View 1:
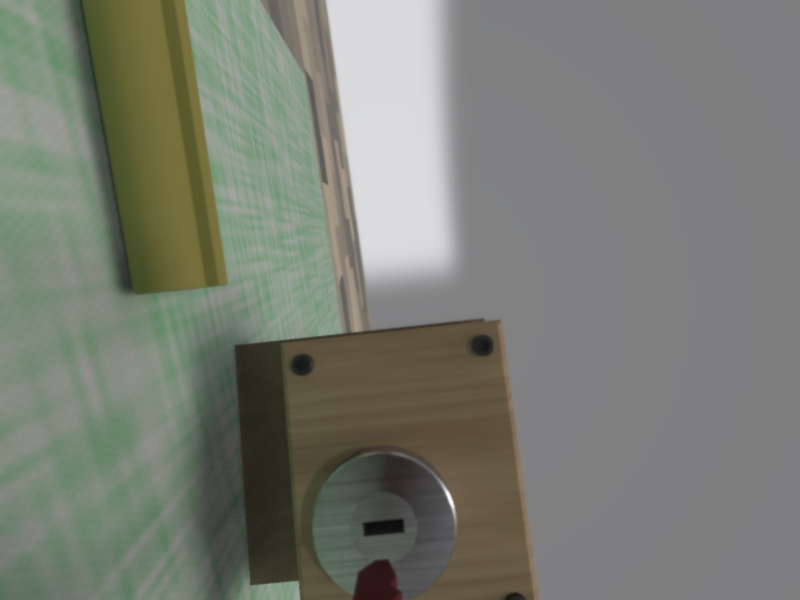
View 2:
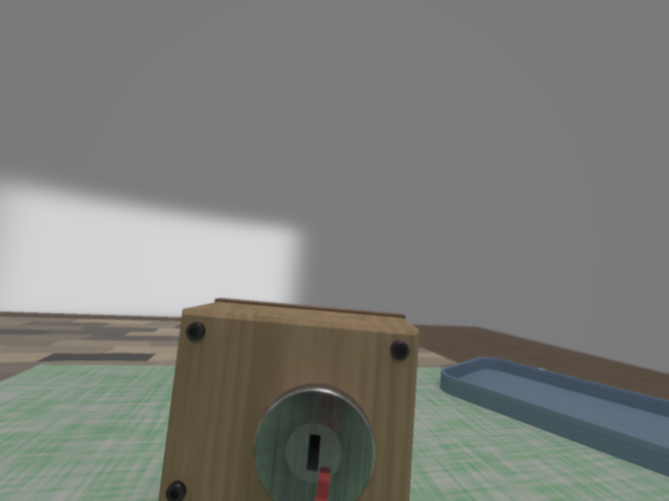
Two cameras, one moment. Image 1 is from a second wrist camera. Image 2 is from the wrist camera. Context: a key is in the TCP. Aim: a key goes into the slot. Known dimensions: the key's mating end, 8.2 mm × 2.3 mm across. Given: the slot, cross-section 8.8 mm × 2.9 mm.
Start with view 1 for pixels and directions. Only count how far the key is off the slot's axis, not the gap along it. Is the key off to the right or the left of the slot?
It's off to the right.
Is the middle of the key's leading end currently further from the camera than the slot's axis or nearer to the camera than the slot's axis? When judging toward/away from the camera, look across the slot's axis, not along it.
further
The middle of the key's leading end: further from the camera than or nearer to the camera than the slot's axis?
further
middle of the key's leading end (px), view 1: (382, 565)
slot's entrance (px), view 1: (383, 527)
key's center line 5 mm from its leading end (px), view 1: (380, 584)
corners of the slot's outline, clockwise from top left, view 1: (362, 522), (403, 518), (405, 532), (363, 536)
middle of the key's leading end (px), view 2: (325, 472)
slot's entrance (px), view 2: (313, 452)
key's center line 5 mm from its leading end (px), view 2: (323, 488)
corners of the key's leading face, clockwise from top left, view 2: (320, 466), (330, 467), (329, 479), (319, 477)
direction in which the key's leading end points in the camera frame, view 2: [0.05, 0.10, 0.99]
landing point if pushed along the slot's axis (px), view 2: (326, 454)
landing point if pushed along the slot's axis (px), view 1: (384, 543)
